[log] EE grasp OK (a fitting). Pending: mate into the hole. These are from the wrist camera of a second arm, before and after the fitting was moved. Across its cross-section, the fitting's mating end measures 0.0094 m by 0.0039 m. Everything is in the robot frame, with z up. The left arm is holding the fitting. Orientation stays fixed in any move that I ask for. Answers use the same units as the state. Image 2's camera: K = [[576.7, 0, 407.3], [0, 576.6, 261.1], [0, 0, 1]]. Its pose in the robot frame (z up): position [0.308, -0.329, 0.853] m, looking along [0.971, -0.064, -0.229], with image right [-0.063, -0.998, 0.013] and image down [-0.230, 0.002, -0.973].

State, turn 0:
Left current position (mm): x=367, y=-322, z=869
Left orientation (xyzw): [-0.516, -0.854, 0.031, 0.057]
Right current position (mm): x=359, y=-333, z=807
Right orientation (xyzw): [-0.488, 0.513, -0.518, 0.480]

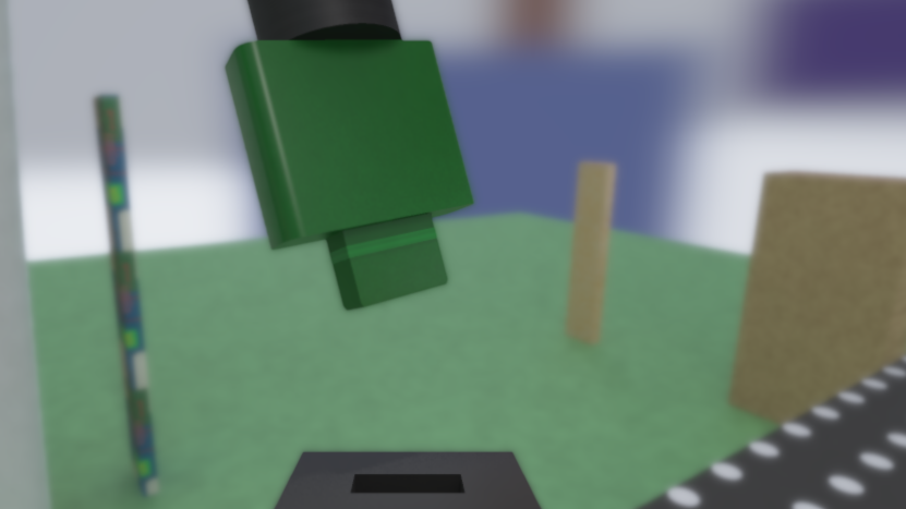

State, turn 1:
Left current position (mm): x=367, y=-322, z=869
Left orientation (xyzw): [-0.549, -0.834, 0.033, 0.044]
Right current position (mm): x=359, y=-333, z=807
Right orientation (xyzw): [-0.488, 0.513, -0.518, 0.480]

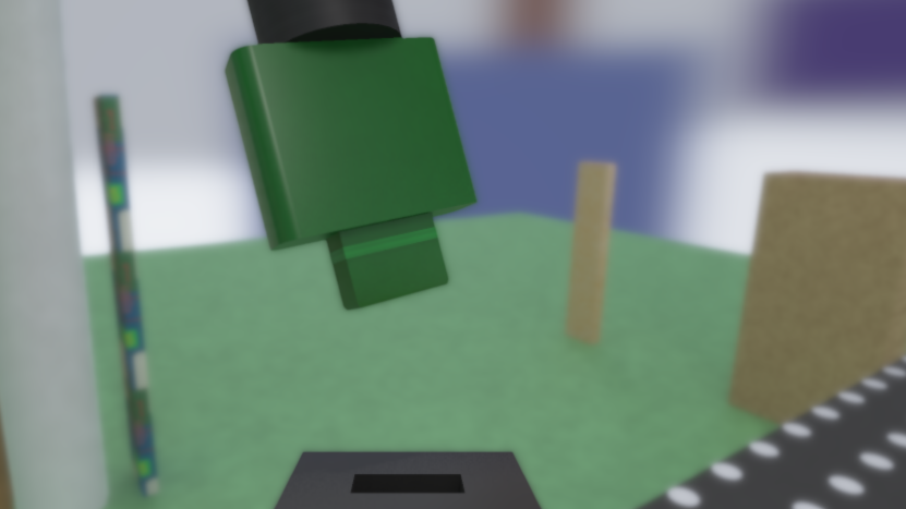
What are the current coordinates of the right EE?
x=359, y=-333, z=807
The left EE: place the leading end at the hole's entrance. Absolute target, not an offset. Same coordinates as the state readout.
x=360, y=-323, z=854
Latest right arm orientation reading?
[-0.488, 0.513, -0.518, 0.480]
